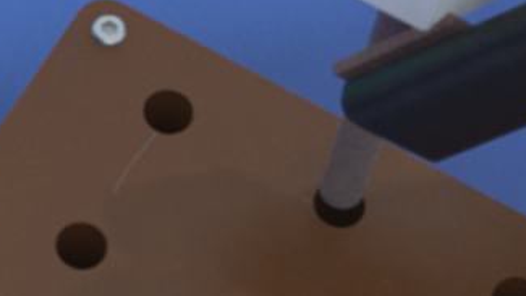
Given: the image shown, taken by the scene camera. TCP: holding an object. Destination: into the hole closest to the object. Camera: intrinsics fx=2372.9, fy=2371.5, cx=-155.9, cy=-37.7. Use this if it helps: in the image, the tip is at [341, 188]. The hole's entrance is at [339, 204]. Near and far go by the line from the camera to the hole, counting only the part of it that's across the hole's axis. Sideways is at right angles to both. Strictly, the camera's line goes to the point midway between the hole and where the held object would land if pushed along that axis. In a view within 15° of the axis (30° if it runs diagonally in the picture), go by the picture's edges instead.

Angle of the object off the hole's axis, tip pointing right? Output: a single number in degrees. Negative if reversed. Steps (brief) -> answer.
Tip at [341, 188]
50 mm back along its center line: [405, 6]
If it were straight, that would be at [405, 6]
The difference has a component of 0.0 px left
At about 8.67 px/mm, that's 0.0 / 8.67 = 0.0 mm
Its tail end leans asin(0.0 / 50) = 0° that way
=> 0
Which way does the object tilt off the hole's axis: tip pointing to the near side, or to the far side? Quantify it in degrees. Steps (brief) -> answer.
If it were straight, the object would be seen about 27° from end-on
It's seen about 27° from end-on
Its tail end leans 27 - 27 = 0°
=> 0°
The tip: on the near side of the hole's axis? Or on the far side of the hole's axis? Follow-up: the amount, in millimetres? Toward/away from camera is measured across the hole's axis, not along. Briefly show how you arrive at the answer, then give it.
Tip at [341, 188], hole at [339, 204]
Gap along the axis ≈ 2.3 mm
Pushed straight in, it lands at [338, 195]
Its miss has a component of 7.8 px to the far side
Scale that way ≈ 6.5 px/mm
Offset = 7.8 / 6.5 = 1.2 mm
=> far side, 1.2 mm
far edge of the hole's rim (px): [347, 182]
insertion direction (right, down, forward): [0.03, 0.51, 0.86]
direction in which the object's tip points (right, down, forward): [0.03, 0.51, 0.86]
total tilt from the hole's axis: 0°
